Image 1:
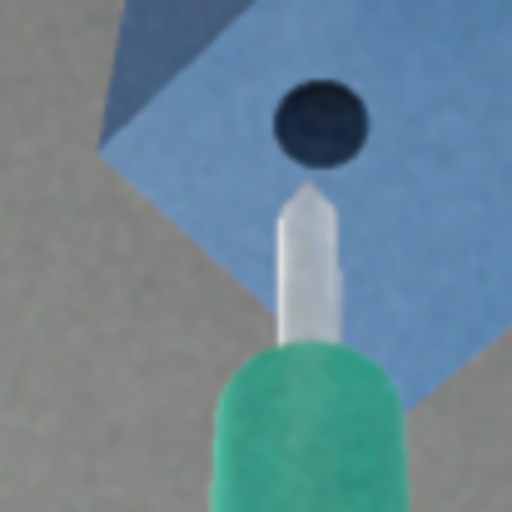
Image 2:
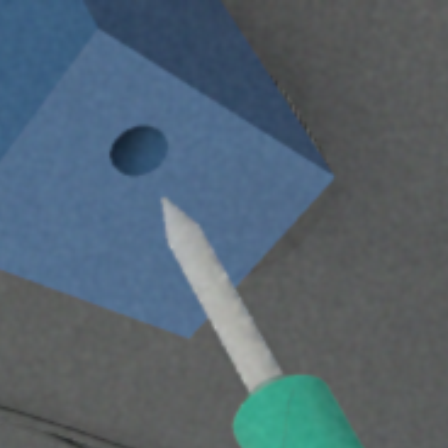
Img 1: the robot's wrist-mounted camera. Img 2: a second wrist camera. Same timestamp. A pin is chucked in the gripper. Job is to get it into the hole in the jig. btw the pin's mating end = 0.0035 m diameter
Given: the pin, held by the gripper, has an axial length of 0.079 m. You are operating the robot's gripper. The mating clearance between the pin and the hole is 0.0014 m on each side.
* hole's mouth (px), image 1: (321, 125)
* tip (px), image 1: (308, 185)
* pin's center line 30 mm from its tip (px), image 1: (310, 434)
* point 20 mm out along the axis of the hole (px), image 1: (323, 264)
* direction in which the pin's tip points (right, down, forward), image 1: [-0.01, -0.56, 0.83]
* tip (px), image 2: (164, 199)
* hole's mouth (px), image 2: (139, 151)
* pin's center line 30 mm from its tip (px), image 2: (287, 421)
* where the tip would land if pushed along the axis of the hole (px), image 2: (134, 145)
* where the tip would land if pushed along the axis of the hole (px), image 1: (307, 130)

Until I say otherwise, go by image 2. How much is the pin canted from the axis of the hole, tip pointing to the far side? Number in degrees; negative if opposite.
-0.2

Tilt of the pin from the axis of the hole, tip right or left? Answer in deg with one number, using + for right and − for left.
0.0

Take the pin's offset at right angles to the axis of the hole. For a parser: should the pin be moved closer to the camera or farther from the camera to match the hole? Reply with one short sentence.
It should be moved farther from the camera.

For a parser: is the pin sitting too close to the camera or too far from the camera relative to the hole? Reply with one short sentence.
It is too close to the camera.

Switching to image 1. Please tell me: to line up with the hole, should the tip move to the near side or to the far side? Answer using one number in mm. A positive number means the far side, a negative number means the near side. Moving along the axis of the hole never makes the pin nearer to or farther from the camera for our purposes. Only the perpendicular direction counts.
-0.4

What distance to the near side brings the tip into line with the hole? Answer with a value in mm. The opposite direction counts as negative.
0.4
